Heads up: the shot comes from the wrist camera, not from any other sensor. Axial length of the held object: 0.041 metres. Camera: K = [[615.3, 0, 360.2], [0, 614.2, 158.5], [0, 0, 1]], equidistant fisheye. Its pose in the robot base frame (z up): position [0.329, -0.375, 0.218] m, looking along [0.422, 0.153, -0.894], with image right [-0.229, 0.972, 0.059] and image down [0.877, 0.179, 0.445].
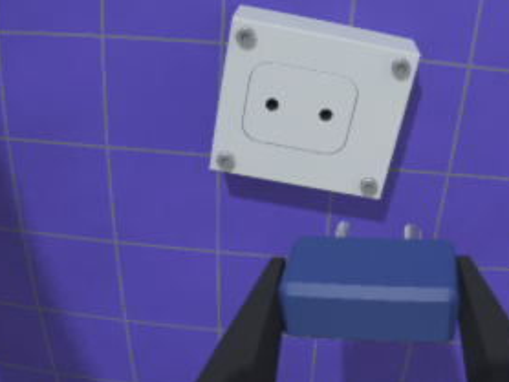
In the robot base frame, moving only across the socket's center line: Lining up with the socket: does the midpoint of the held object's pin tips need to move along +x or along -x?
-x
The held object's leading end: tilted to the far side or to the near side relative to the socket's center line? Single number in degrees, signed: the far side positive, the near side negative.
3
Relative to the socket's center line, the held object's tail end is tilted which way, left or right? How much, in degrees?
Left, 8 deg
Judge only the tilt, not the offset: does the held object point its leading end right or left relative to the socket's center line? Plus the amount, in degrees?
Right, 8 deg
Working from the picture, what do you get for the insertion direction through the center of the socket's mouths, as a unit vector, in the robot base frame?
[0.00, 0.00, -1.00]
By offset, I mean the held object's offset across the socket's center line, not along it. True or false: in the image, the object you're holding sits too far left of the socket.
False
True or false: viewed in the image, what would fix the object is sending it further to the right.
False
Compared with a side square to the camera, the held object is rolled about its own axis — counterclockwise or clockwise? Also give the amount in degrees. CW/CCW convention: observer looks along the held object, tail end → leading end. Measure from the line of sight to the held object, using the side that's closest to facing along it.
Counterclockwise, 6 deg
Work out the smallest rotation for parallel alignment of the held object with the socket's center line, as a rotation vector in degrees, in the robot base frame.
[-9, 0, 0]
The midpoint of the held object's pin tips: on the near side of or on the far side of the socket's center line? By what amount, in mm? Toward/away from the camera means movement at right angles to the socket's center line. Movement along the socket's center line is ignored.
Far side, 16.3 mm
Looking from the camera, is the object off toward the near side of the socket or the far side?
Far side
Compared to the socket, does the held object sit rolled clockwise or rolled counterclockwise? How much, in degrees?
Counterclockwise, 14 deg
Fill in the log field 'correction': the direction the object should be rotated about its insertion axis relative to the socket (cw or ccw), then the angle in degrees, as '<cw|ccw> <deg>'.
cw 14
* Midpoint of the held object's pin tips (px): [378, 228]
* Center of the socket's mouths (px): [299, 109]
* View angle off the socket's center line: 22 deg
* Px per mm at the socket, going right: 2.9
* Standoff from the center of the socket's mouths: 52.3 mm
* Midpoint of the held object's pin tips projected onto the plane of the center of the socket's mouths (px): [366, 149]
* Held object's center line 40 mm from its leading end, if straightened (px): [392, 322]
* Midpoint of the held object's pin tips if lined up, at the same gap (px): [292, 182]
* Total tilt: 9 deg
